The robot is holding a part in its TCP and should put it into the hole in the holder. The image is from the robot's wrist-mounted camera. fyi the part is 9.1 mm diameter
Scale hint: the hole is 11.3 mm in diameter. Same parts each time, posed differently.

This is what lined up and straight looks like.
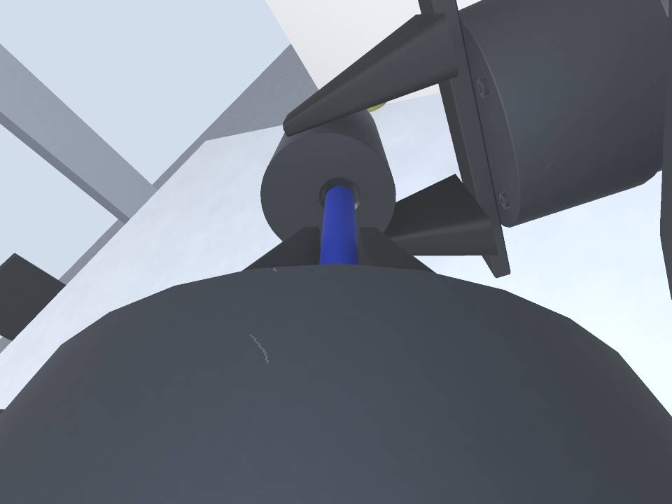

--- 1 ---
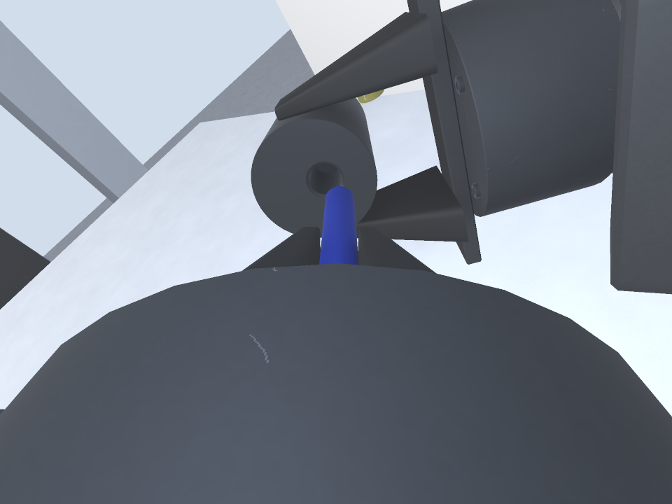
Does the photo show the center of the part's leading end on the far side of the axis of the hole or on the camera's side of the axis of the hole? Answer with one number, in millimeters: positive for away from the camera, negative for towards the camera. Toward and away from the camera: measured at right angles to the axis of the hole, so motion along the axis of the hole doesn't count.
+0.8

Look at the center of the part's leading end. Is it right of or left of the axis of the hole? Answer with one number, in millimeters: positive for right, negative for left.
+5.1
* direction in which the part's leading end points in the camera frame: [0.01, -0.52, 0.85]

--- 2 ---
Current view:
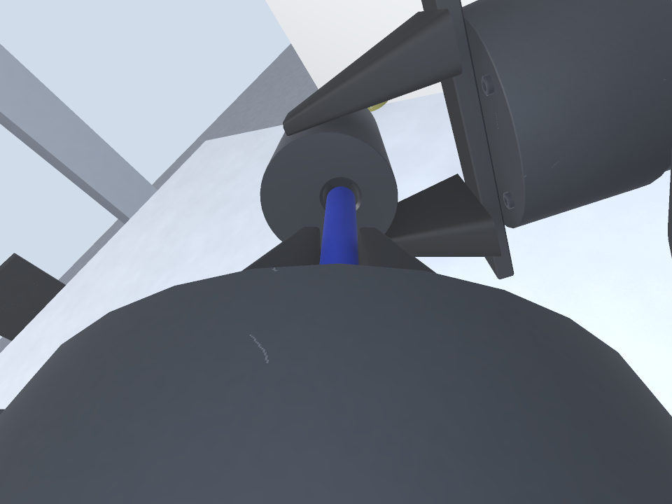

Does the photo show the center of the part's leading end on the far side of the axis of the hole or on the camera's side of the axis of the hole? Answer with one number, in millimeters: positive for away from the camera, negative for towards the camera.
+0.8

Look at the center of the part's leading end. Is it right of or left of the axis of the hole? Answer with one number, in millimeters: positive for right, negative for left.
+0.1
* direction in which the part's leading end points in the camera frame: [0.02, -0.52, 0.86]

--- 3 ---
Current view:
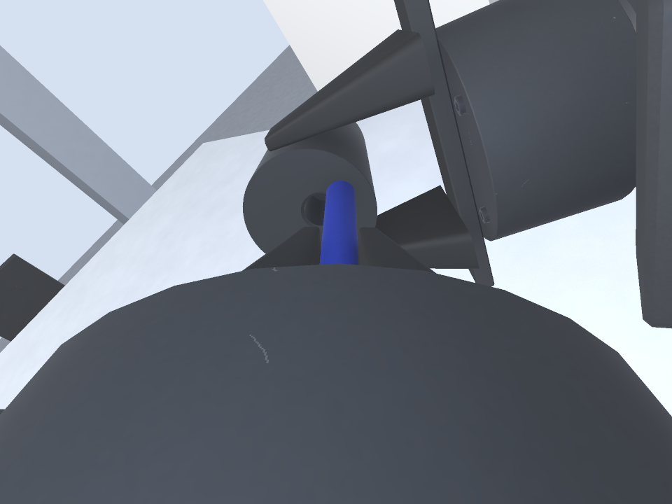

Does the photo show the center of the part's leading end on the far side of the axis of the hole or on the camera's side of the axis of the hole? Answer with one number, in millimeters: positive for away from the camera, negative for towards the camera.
-6.4

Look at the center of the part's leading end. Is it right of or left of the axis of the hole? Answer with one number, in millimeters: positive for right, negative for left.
+5.7
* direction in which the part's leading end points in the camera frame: [0.02, -0.57, 0.82]

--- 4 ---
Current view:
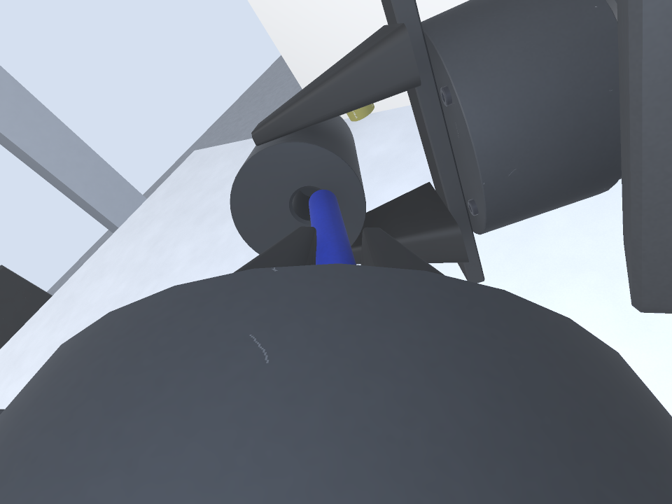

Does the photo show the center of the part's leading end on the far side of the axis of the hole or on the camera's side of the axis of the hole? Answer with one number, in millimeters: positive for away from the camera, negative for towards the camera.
-1.6

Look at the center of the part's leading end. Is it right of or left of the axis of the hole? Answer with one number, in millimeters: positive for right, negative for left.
+4.1
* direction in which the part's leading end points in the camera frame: [-0.11, -0.49, 0.87]
